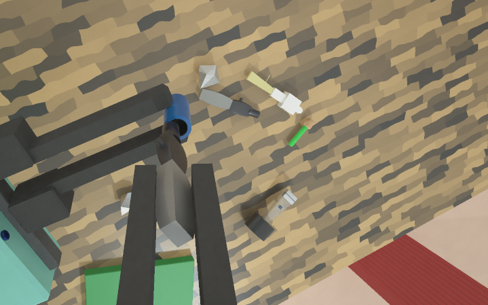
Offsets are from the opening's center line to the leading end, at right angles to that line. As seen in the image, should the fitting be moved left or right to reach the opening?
Right
